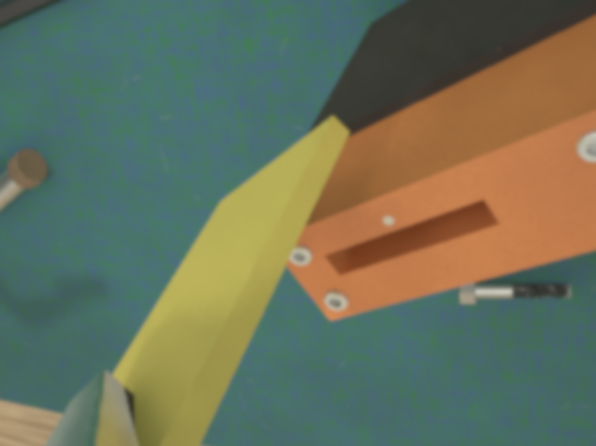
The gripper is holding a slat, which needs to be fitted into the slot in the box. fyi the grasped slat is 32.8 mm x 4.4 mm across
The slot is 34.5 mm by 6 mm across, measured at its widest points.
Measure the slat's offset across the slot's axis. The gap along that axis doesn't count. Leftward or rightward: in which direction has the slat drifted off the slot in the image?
Leftward

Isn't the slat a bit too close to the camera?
Yes

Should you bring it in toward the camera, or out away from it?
Out away from it

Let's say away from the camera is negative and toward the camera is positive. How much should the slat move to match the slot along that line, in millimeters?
-6 mm

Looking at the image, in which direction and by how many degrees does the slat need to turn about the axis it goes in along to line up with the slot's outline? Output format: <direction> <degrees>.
clockwise 9.1

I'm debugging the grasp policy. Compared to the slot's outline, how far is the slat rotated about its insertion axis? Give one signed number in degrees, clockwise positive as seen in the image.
-9.1°

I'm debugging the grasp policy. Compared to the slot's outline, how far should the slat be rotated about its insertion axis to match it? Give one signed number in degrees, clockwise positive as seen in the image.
9.1°
